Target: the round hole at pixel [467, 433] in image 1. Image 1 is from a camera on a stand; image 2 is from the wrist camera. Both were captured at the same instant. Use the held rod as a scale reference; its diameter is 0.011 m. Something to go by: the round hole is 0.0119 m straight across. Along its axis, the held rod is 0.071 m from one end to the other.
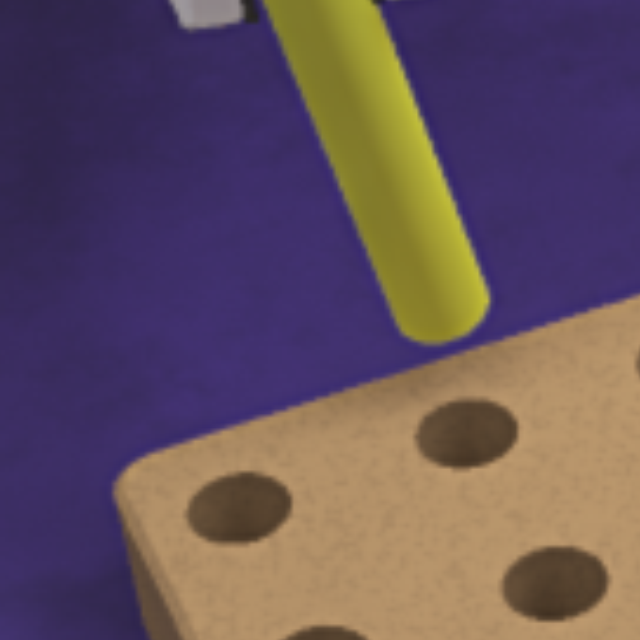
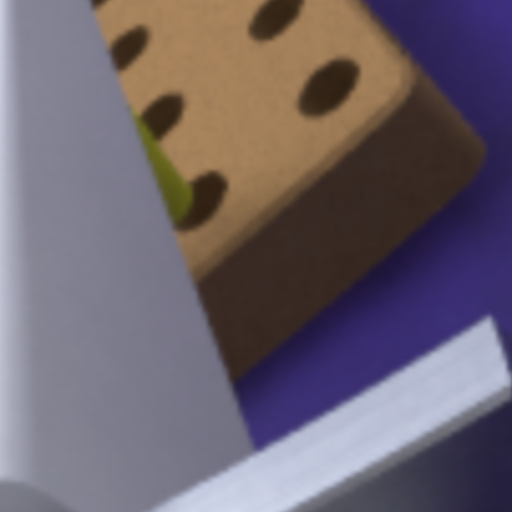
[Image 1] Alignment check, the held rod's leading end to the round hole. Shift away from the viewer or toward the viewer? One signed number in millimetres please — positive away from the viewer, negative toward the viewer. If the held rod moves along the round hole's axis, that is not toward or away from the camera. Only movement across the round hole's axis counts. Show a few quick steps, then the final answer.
Image 1: tip at (441, 306), round hole at (467, 433)
Image 2: tip at (161, 210), round hole at (197, 201)
Let g be the gap along the axis, d the offset away from image 1's camera, and s the offset to the right in image 1
s ≈ -0.7 mm
In image 1 it looks 14.9 mm out along the axis: 0.74 g + 0.68 d = 14.9
In image 2 it looks 3.2 mm out along the axis: 0.84 g - 0.48 d + 0.26 s = 3.2
Solving: g = 10.2 mm, d = 10.8 mm
Answer: -10.8
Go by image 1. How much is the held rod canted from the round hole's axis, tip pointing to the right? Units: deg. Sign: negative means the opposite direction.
9
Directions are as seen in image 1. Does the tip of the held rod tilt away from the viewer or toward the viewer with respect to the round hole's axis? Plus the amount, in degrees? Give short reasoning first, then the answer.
If it were straight, the held rod would be seen about 49° from end-on
It's seen about 43° from end-on
Its tail end leans 49 - 43 = 6° toward the viewer, so its tip points away from the viewer
Answer: away, 6°
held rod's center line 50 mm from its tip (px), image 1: (321, 4)
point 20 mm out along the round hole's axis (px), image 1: (447, 302)
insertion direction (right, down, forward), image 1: [0.02, 0.71, 0.70]
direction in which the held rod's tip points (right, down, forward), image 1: [0.16, 0.60, 0.79]
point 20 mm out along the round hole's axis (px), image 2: (114, 129)
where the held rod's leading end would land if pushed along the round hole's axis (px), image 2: (204, 246)
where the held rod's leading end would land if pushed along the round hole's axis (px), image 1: (451, 372)
